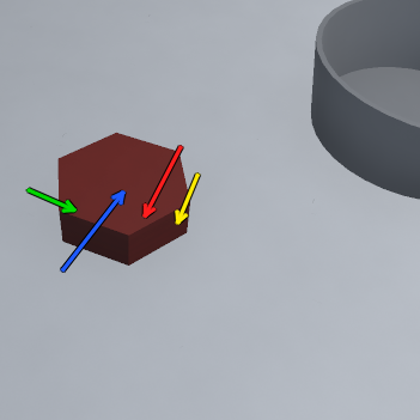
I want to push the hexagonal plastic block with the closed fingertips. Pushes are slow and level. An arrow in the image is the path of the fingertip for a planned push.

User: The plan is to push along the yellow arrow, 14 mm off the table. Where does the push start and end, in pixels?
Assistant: From (197, 174) to (177, 222)

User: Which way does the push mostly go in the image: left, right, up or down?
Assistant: down

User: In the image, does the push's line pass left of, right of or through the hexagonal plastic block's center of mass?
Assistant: Right of it

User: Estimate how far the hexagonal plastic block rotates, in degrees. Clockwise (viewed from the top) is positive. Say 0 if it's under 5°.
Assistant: 19
